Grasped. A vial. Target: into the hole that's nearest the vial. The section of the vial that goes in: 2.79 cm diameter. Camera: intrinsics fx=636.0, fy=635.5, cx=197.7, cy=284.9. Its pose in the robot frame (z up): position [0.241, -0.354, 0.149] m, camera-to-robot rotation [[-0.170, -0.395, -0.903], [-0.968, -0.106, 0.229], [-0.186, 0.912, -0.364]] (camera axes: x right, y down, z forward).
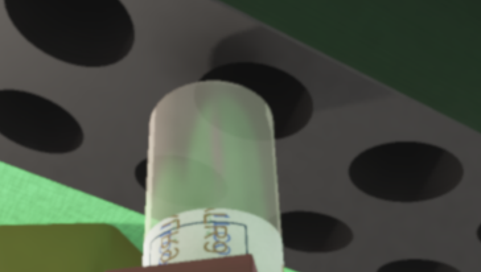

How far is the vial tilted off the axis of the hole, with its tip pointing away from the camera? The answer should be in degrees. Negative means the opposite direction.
7.5

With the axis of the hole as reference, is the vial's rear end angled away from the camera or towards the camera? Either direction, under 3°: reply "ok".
towards
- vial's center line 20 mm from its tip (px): [212, 194]
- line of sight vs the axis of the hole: 52.2°
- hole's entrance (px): [252, 104]

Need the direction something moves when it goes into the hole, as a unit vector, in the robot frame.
[0.00, 0.00, -1.00]

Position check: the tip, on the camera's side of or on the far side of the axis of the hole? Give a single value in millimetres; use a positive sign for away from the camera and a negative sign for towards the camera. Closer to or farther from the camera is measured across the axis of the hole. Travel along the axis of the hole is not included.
-2.8

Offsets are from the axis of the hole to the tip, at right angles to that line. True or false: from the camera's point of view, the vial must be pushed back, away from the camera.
True

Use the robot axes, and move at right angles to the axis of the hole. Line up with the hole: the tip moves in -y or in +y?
-y

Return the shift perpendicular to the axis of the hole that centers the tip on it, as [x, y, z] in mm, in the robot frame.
[-4.8, -7.7, 0.0]
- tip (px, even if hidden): [211, 124]

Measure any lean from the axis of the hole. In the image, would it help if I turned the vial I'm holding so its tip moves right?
Yes
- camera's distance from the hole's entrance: 15.8 cm
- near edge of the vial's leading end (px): [216, 82]
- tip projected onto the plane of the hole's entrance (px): [218, 90]
